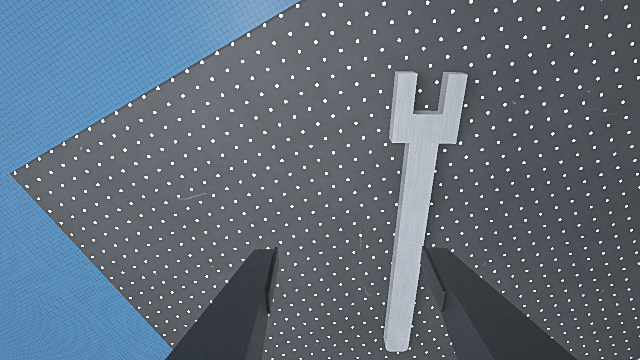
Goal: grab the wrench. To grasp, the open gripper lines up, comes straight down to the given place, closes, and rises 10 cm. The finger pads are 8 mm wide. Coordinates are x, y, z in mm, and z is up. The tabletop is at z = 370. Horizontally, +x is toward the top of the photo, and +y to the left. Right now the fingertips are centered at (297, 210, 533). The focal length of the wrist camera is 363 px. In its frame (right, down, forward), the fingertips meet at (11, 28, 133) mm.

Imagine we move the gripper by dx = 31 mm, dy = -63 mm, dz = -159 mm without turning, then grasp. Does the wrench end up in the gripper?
No.

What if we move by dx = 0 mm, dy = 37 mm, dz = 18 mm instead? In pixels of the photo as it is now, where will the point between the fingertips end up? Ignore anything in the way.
(239, 287)

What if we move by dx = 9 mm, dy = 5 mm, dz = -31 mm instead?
(333, 196)

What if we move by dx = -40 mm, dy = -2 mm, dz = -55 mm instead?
(343, 257)

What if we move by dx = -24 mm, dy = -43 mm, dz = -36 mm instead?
(432, 254)

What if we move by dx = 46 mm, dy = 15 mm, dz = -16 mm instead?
(309, 120)

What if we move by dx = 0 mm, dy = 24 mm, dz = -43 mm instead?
(293, 202)

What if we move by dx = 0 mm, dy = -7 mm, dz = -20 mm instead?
(362, 227)

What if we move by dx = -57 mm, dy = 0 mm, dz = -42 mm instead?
(340, 299)
